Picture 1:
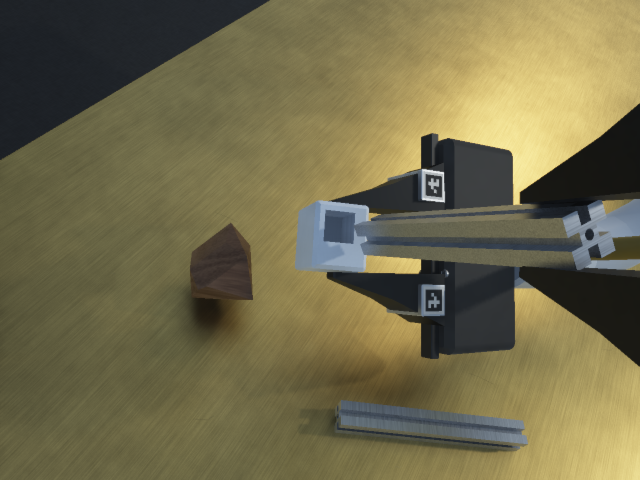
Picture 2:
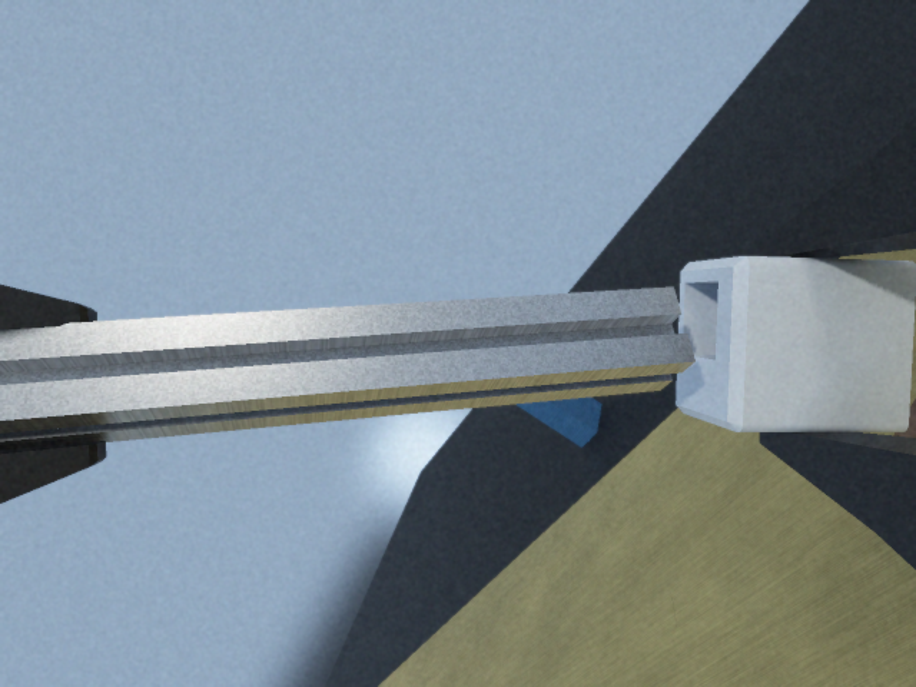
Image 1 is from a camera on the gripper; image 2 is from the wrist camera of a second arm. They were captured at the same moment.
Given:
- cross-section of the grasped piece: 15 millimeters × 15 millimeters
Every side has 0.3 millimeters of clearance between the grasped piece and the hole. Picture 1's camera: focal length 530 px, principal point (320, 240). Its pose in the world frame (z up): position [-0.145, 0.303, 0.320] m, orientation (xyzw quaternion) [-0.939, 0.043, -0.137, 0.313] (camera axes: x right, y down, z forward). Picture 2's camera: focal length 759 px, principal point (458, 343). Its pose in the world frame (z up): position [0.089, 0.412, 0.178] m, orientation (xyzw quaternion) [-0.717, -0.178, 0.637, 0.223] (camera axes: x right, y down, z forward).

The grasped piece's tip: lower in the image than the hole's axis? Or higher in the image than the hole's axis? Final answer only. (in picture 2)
lower
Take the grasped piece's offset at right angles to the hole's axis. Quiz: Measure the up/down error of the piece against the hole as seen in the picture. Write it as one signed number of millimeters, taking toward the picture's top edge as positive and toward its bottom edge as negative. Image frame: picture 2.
-4.2 mm
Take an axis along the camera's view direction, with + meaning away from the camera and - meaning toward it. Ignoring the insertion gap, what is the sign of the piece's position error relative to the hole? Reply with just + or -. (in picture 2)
-
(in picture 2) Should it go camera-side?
No.
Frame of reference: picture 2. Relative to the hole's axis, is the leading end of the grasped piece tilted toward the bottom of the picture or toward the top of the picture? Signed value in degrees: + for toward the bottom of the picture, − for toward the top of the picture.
-5
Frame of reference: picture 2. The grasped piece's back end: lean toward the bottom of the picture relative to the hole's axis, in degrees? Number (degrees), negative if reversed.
5
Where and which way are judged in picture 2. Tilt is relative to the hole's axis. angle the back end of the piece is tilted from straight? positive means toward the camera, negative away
+6°
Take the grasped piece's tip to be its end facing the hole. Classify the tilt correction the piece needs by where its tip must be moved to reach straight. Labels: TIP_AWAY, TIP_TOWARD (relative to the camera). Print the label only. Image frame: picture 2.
TIP_TOWARD
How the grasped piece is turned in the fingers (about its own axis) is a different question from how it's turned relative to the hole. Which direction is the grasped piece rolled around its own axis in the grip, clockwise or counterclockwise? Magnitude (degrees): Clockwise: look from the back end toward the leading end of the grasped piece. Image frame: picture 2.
21 degrees counterclockwise
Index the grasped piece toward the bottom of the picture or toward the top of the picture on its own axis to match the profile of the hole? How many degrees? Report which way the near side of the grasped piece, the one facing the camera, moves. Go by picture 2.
27 degrees down
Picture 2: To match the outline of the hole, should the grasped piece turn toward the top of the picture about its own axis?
no
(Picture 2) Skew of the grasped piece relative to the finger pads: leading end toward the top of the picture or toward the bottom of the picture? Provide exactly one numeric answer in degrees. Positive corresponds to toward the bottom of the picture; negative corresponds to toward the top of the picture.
0
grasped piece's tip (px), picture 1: (371, 234)
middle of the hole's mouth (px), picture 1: (339, 226)
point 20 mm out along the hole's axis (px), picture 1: (353, 222)
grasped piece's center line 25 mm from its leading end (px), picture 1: (398, 234)
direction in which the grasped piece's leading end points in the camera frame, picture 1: [-0.38, -0.01, 0.92]
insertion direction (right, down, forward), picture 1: [-0.28, 0.08, 0.96]
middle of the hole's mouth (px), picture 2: (699, 319)
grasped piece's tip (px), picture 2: (666, 340)
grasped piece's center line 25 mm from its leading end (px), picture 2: (542, 349)
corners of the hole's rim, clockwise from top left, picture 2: (685, 282), (718, 281), (715, 360), (682, 354)
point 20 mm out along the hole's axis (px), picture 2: (606, 317)
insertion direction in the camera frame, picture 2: [0.99, 0.01, 0.13]
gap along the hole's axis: 12.2 mm
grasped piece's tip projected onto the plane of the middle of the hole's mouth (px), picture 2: (727, 340)
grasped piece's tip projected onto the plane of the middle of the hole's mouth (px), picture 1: (362, 236)
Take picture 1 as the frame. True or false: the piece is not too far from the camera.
False
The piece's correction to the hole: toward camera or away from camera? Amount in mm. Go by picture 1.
Toward camera, 10.4 mm.
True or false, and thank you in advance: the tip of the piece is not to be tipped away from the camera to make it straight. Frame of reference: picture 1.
False
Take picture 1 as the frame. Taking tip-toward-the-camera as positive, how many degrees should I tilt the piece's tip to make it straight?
-4 degrees
